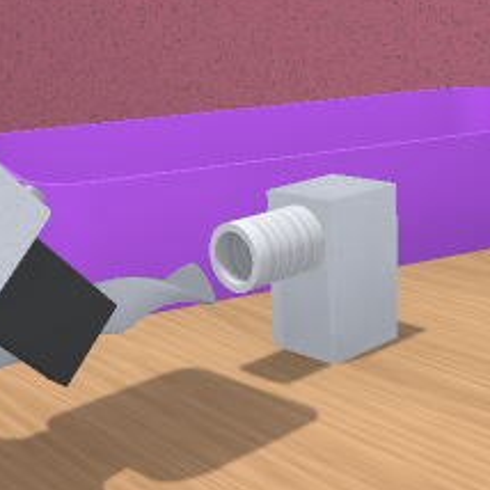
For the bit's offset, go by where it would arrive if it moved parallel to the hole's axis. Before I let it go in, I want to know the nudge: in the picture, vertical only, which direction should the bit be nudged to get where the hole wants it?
Up

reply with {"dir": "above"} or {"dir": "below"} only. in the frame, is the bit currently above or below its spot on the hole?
{"dir": "below"}

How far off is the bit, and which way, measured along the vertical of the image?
3.7 mm toward the bottom

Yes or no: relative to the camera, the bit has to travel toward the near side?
Yes

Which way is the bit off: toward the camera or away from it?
Away from the camera, 3.3 mm.

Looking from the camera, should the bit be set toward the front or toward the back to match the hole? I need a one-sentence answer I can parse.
It should be set toward the front.

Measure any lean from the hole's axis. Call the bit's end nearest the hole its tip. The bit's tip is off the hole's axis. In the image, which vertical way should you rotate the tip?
Up
